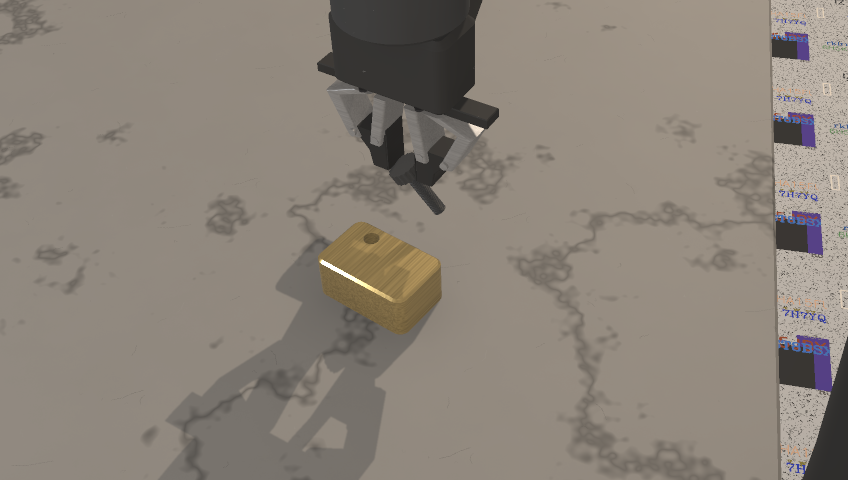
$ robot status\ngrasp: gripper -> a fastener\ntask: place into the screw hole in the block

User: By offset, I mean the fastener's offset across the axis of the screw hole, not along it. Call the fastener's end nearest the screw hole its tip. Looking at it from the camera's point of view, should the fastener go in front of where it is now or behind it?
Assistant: front
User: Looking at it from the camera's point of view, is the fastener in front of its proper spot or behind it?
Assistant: behind
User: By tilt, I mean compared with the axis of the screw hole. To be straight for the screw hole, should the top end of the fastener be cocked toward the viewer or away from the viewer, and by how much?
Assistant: Toward the viewer, 7°
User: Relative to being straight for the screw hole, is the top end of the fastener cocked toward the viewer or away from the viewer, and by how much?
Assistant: Away from the viewer, 7°
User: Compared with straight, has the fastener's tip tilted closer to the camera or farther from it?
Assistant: Closer to the camera.
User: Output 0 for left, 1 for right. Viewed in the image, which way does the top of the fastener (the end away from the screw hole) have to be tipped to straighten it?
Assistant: 1
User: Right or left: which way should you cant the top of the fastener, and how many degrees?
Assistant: Right, 31 degrees
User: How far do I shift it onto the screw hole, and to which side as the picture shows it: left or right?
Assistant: 39.8 mm to the left
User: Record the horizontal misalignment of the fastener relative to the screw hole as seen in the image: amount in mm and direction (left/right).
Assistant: 39.8 mm right
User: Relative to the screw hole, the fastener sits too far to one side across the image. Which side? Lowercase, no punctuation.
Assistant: right
